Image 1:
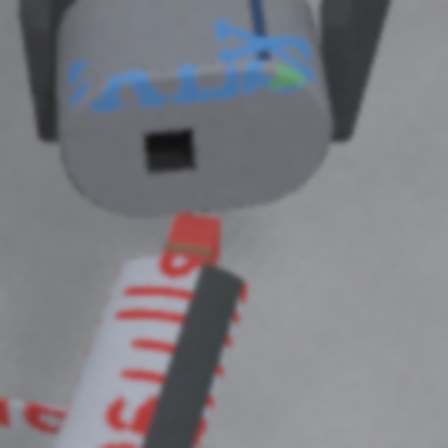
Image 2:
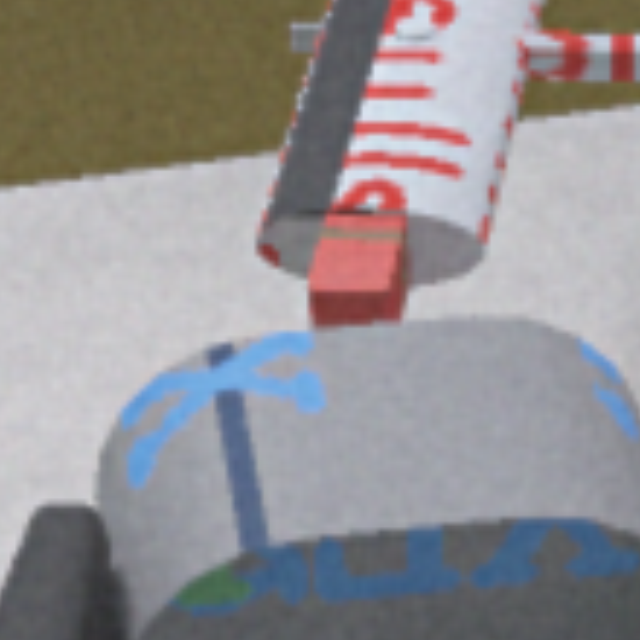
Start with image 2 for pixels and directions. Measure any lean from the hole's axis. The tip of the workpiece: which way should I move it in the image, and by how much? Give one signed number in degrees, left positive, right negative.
-16°
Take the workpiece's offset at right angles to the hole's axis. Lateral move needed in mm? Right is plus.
1.9 mm
